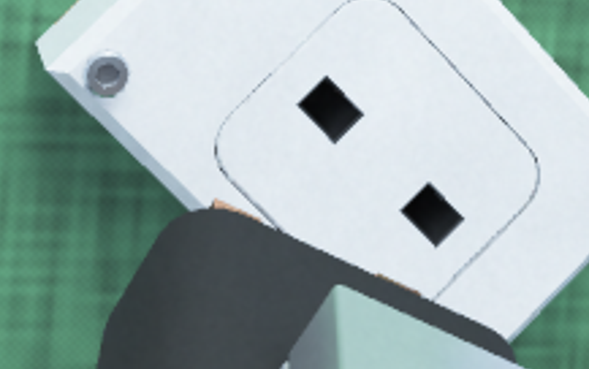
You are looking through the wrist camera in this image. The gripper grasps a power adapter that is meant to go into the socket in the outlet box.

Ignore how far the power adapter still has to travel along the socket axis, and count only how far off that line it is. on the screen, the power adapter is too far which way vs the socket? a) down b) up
a
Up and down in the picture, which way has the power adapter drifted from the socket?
Down
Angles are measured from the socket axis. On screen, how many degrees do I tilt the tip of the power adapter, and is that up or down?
16°, down
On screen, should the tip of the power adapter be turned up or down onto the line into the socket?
down
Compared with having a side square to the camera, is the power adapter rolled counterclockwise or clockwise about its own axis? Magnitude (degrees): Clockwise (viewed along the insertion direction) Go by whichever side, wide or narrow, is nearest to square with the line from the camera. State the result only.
clockwise, 28°
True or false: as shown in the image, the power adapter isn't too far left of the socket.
False
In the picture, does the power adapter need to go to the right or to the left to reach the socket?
It needs to go to the right.
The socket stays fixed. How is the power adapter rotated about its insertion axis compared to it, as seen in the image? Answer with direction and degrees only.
counterclockwise 21 degrees
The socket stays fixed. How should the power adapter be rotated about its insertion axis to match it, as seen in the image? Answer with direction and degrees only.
clockwise 21 degrees
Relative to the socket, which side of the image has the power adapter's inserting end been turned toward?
Right
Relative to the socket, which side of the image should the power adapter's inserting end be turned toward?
Left
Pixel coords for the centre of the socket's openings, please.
(382, 163)
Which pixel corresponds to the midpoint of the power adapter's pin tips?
(312, 255)
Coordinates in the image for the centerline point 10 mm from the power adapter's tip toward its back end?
(311, 307)
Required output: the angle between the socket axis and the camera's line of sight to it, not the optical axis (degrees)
23°
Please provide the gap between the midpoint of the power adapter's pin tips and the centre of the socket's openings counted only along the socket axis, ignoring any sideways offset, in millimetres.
28.1 mm
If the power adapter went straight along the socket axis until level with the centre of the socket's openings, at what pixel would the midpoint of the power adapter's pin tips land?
(263, 187)
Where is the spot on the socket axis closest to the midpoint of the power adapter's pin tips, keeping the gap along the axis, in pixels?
(446, 226)
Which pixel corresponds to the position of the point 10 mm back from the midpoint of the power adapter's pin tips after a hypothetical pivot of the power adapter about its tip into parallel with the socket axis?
(333, 285)
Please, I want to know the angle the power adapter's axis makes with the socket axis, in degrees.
21°
